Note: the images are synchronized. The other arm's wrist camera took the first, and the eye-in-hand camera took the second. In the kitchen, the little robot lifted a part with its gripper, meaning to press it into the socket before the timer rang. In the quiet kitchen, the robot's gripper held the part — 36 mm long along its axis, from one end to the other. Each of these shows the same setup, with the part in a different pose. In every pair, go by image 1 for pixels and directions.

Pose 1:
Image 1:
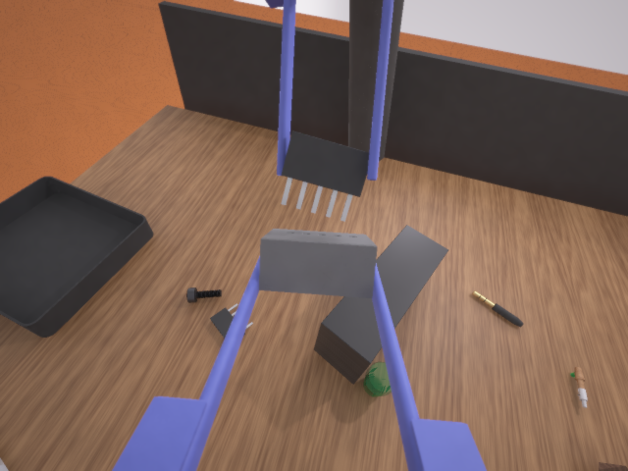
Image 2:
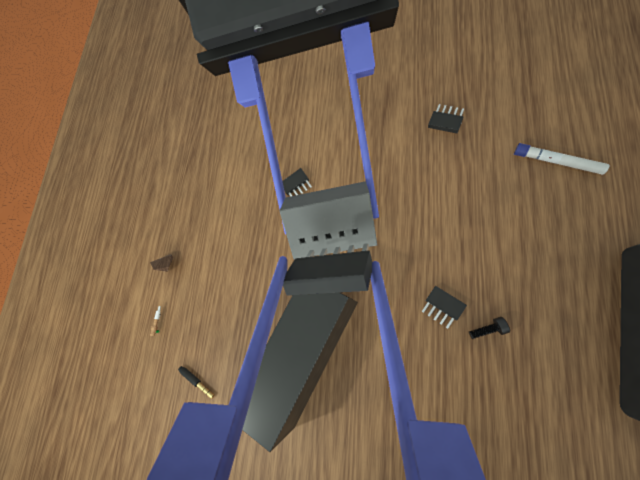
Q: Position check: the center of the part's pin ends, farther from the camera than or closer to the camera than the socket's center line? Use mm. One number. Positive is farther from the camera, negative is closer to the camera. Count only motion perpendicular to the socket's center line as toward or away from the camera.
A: 4

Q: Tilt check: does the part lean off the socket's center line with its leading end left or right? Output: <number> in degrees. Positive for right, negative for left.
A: -12

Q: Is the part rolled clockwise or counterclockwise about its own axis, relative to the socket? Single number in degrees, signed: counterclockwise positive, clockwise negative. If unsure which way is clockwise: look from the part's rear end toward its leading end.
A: 3

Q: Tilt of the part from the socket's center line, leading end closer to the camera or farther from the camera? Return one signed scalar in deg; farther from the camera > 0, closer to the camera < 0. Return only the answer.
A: 0

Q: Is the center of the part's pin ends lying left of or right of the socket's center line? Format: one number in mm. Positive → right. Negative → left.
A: -5

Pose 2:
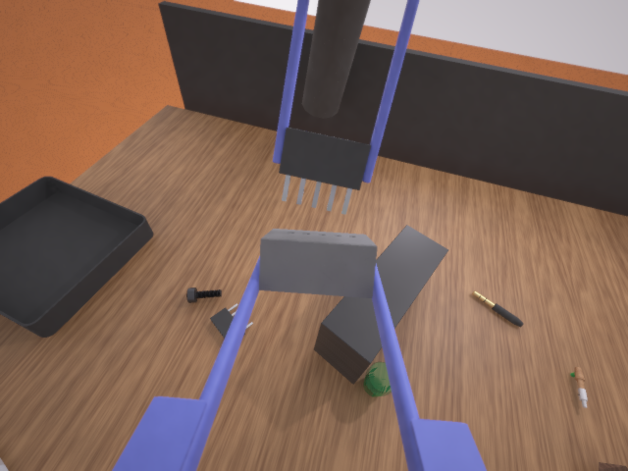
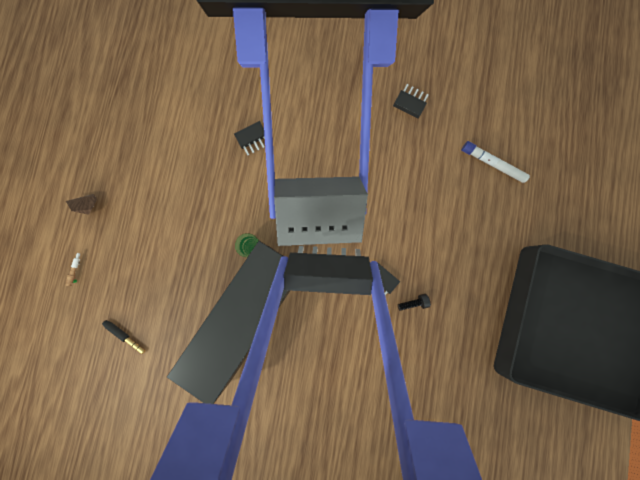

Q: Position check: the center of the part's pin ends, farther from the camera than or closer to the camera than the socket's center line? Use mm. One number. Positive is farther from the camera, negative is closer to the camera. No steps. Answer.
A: 5

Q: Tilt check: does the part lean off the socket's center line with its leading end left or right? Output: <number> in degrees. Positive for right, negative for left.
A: -8

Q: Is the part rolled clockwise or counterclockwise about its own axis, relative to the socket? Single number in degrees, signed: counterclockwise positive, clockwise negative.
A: -1

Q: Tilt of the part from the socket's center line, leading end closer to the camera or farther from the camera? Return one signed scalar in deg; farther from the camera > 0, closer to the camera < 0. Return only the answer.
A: 10

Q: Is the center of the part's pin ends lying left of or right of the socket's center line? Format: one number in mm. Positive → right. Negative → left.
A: -5

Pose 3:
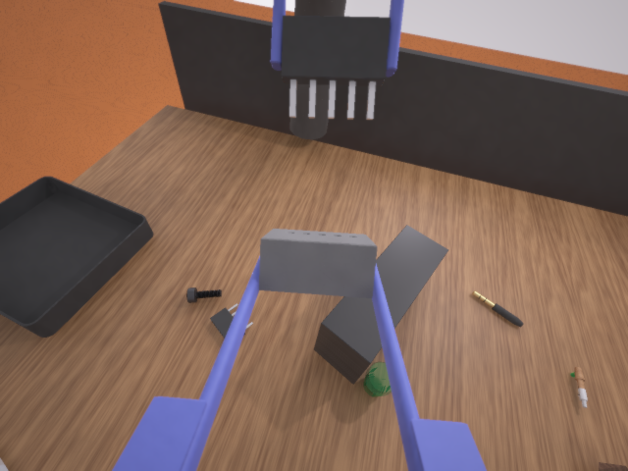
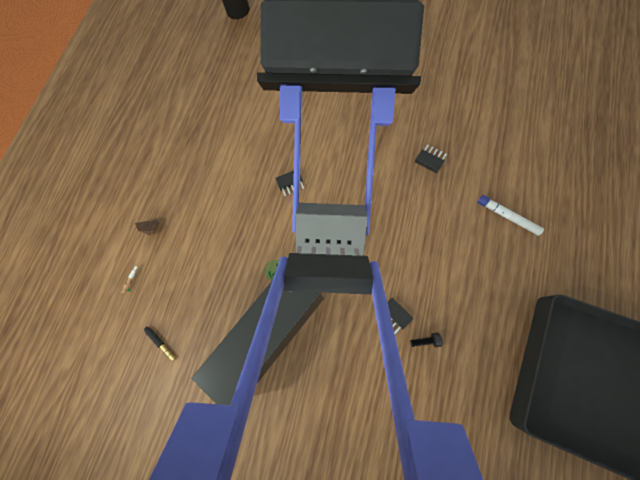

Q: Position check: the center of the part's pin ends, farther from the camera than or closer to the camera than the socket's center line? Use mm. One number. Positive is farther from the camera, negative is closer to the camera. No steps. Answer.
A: -21

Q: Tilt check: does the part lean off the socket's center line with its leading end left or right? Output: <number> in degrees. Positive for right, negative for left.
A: 1

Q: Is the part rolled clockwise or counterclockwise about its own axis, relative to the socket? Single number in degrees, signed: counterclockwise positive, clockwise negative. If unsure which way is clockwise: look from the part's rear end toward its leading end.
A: 0

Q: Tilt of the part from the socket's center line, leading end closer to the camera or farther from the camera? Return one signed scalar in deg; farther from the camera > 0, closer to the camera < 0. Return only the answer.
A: 0

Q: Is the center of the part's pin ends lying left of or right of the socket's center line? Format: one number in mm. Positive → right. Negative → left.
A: 1

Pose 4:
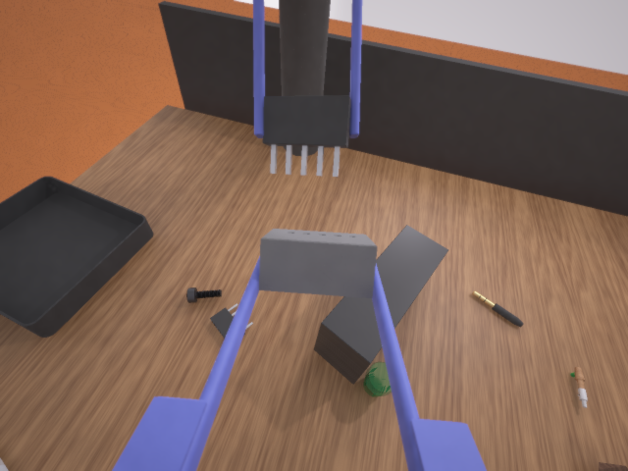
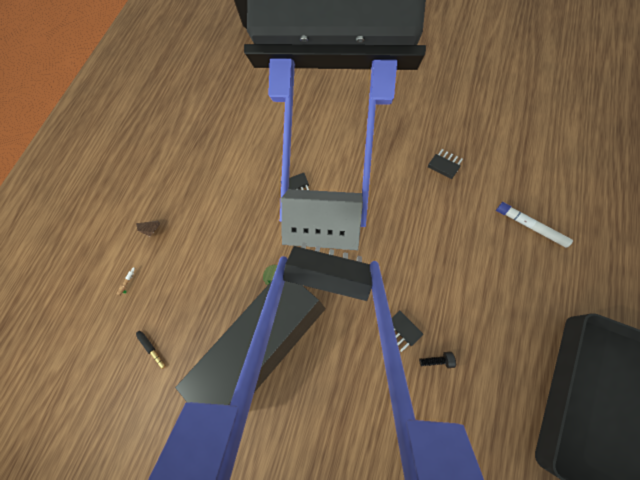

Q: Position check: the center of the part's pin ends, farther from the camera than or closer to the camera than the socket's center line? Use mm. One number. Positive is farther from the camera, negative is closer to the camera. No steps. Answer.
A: 0

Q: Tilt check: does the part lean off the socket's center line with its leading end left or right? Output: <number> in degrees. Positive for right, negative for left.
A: 0

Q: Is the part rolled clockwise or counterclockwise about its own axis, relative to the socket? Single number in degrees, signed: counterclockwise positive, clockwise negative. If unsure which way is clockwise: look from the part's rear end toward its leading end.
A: -10

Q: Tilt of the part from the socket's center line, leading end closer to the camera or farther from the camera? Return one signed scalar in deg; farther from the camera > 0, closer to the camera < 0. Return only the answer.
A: 0

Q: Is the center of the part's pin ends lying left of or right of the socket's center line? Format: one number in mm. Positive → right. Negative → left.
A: -11

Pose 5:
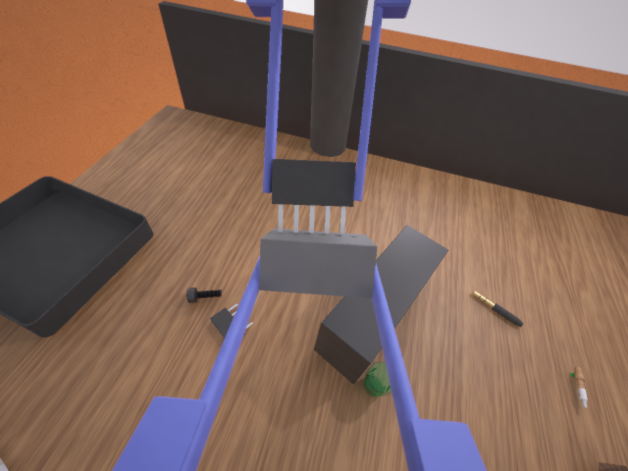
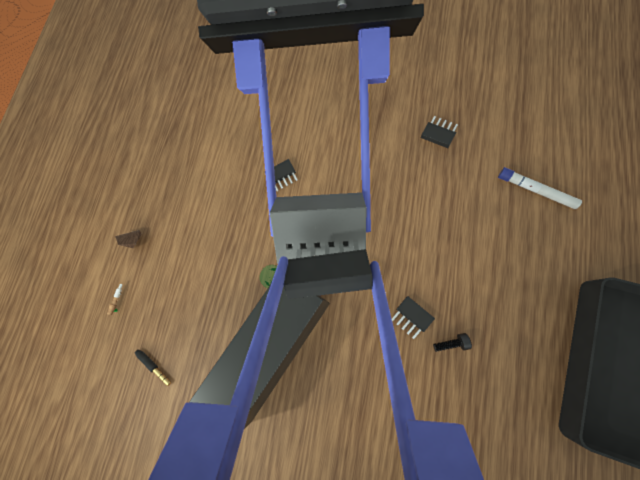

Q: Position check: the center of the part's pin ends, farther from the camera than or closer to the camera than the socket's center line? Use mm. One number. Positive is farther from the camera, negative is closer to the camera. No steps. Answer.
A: 1

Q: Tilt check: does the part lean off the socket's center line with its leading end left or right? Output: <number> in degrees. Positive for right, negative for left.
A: 1

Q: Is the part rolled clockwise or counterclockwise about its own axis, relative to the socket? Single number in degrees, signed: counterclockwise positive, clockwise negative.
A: 5

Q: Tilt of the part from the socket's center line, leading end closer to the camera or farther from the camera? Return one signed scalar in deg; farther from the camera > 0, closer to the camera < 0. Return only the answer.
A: -2

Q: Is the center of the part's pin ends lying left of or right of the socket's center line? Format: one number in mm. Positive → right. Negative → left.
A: -6

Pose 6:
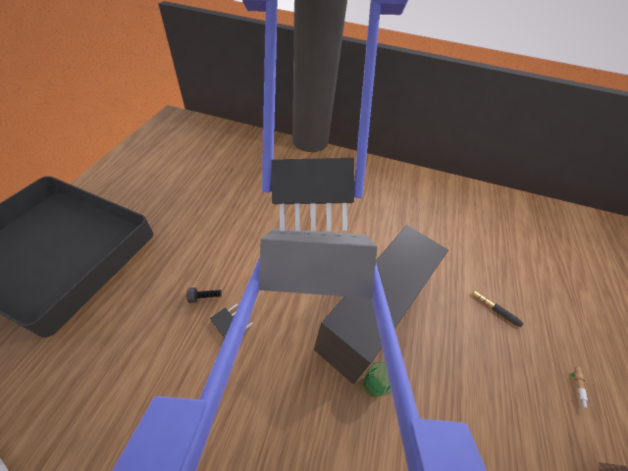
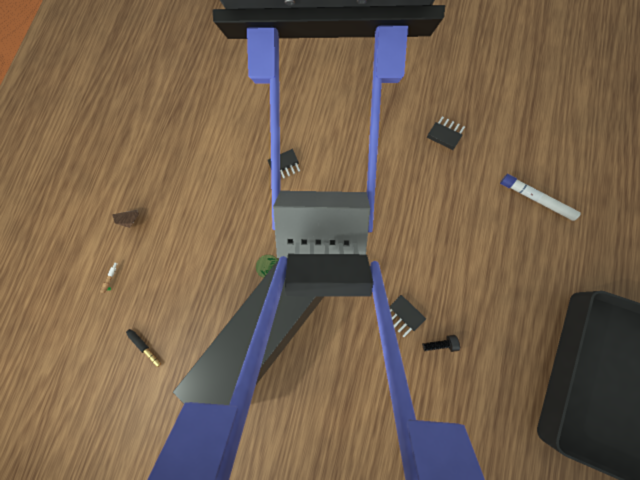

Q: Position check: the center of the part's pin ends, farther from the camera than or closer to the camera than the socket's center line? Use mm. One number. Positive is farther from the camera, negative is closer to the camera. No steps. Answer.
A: 0

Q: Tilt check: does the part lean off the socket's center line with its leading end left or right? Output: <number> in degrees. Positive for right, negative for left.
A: 4

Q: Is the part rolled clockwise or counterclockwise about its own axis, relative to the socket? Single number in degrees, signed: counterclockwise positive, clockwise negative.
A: -1

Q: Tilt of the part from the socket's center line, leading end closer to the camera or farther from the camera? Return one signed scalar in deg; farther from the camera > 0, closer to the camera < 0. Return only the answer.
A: -6

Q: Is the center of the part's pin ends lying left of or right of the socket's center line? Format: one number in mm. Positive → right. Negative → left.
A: -4
